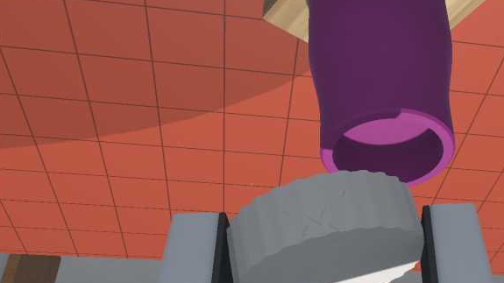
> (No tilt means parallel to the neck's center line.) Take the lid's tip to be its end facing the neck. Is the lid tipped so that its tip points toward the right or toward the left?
Its tip points toward the left.

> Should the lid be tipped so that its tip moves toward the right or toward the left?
Its tip should move toward the right.

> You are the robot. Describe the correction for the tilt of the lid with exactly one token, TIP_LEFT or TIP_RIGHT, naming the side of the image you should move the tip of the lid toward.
TIP_RIGHT

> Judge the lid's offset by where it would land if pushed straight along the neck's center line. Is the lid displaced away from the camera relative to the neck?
No

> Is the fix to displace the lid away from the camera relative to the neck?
Yes

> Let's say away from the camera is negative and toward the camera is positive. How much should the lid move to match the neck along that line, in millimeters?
-14.1 mm

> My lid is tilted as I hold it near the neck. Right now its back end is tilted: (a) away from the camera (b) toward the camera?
a

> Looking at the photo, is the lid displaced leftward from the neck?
Yes

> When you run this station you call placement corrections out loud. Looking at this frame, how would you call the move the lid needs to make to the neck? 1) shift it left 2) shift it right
2
